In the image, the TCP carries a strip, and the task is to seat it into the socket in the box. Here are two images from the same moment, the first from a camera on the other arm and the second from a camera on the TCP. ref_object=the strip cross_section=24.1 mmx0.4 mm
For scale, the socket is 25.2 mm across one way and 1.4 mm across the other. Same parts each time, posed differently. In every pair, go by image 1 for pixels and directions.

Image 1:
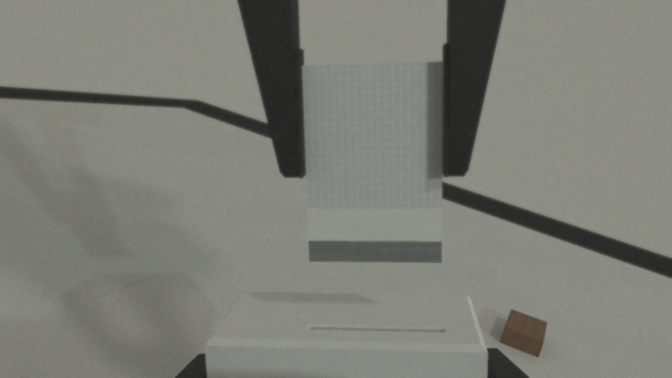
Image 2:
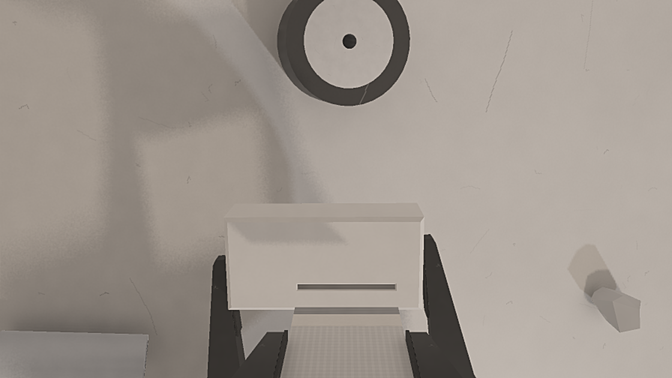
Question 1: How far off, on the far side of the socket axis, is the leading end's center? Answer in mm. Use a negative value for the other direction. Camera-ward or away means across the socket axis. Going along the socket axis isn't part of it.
0.0

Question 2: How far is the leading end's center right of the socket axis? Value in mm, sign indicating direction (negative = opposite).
0.0

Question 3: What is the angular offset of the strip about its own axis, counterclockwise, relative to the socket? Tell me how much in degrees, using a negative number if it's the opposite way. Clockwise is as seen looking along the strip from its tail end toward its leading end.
0

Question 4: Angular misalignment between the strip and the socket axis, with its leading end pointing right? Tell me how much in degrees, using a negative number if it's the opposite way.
0

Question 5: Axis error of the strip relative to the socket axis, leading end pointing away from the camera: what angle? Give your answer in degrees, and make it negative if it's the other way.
0

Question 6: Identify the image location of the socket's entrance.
(375, 328)

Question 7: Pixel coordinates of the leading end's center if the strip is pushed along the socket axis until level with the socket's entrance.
(375, 328)

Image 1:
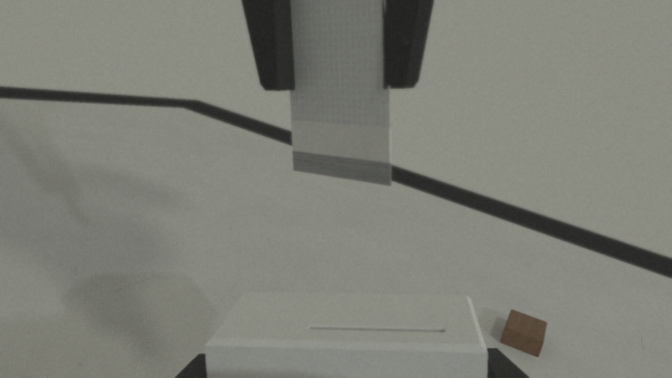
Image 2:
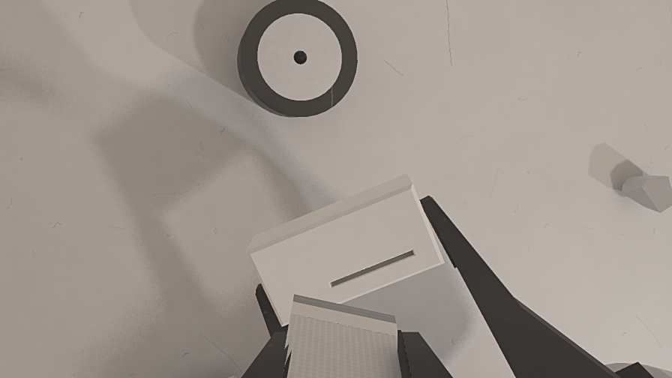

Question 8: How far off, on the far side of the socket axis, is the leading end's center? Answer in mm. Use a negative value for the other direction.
4.5

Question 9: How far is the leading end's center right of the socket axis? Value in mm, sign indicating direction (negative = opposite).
-6.3

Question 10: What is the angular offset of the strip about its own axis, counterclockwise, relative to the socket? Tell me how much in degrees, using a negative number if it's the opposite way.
-36

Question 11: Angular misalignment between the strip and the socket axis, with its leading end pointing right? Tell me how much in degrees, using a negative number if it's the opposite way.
0

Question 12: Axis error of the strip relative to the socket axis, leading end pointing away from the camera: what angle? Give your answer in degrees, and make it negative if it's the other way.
2

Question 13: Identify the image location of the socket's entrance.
(375, 328)

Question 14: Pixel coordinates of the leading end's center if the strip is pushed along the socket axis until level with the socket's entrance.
(342, 318)

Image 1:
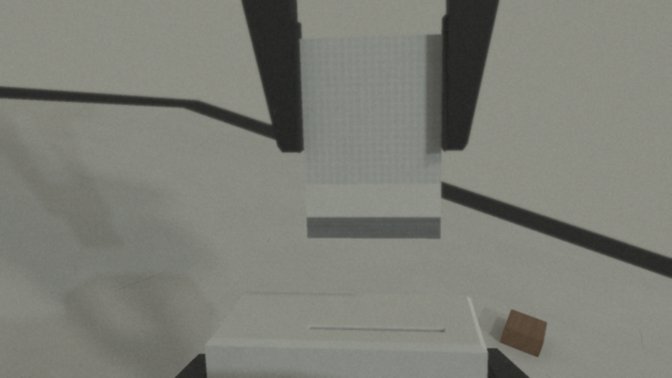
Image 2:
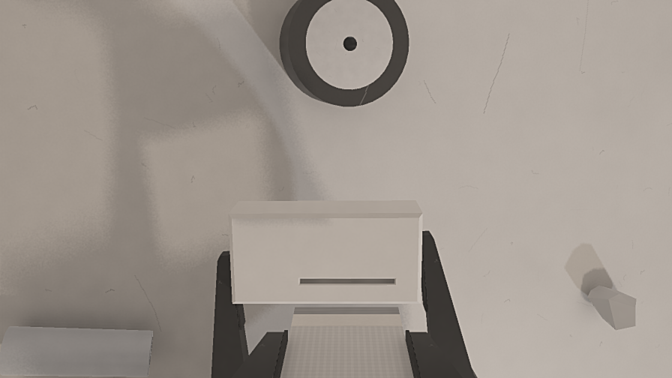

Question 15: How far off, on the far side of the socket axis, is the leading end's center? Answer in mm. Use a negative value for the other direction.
0.1

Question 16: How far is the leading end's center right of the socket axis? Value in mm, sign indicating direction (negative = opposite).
-0.2

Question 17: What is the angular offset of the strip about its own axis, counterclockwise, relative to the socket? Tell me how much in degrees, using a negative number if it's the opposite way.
0

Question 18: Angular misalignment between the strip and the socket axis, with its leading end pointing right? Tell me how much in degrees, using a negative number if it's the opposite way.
0

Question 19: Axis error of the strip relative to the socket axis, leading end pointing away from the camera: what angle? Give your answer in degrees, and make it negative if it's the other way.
0

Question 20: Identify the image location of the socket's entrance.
(375, 328)

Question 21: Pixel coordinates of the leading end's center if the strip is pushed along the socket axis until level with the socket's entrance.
(374, 327)

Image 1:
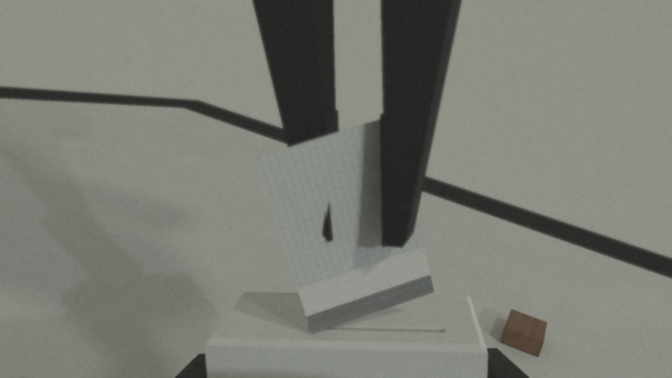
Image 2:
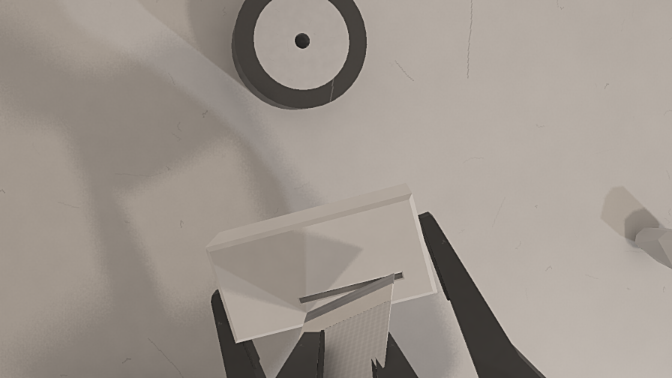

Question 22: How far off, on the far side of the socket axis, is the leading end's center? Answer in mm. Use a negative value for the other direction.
-0.1

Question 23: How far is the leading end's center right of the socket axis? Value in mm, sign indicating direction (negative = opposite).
-0.3

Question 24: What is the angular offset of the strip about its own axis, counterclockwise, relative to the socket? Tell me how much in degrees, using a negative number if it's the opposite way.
17

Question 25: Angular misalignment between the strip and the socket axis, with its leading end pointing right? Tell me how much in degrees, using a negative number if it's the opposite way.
12

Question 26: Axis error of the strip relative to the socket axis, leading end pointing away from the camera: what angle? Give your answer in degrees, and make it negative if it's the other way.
13

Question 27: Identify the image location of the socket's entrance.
(375, 328)

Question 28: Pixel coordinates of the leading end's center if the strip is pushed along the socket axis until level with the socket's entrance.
(373, 328)

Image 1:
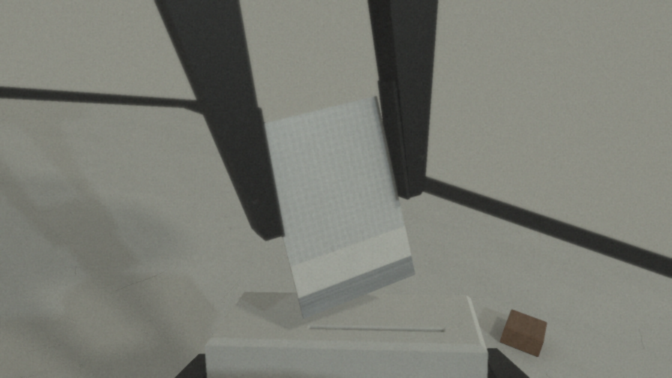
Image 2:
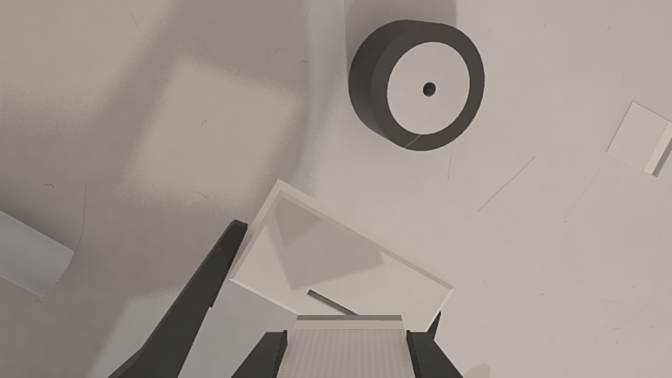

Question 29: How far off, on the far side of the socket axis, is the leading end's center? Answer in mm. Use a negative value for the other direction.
1.4

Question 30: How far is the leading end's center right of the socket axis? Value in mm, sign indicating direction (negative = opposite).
-2.5

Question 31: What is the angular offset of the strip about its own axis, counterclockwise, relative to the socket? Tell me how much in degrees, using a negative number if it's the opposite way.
32

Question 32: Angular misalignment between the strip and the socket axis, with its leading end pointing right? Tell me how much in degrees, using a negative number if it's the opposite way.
11

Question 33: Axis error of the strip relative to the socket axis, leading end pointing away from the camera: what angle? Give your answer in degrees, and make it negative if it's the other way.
-1

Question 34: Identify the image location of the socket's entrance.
(375, 328)

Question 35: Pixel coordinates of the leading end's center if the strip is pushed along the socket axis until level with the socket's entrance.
(362, 325)
